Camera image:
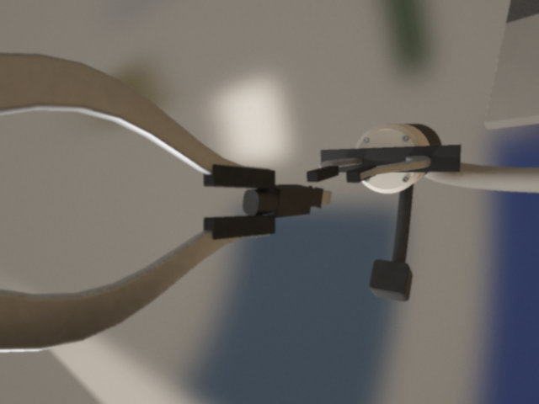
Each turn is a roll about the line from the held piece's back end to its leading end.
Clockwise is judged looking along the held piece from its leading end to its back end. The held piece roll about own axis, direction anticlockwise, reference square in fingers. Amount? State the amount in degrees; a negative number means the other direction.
11.9

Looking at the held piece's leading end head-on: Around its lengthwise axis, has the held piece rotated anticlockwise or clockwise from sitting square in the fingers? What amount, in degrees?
Anticlockwise, 11.9°
